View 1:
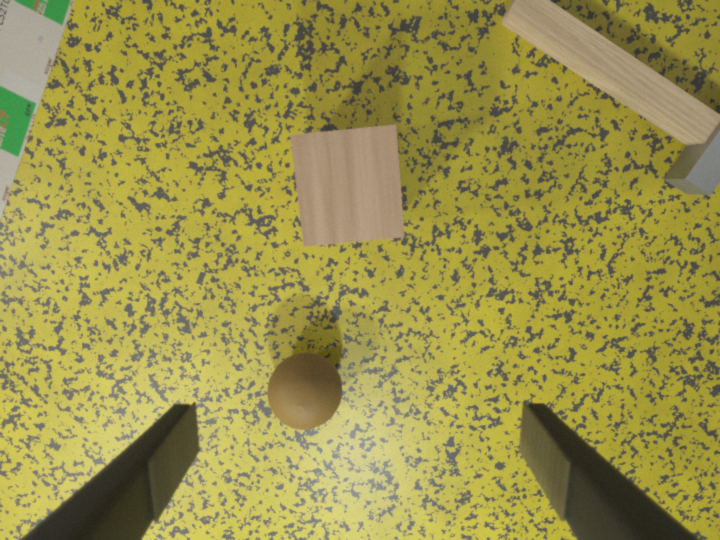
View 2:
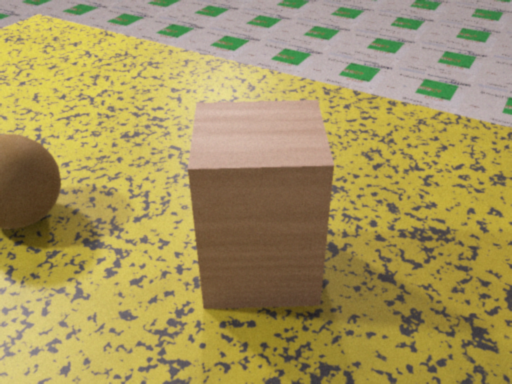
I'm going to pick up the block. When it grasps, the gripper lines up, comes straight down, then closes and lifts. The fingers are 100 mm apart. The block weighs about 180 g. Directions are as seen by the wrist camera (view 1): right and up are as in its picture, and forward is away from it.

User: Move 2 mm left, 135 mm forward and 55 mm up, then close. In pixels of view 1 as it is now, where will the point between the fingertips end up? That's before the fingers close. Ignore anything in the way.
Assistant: (355, 259)

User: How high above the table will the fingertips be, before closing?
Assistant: 60 mm

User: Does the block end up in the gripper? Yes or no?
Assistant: No

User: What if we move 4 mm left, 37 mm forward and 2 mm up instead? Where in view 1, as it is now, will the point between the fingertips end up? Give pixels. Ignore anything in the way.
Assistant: (350, 386)

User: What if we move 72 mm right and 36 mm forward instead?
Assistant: (541, 392)
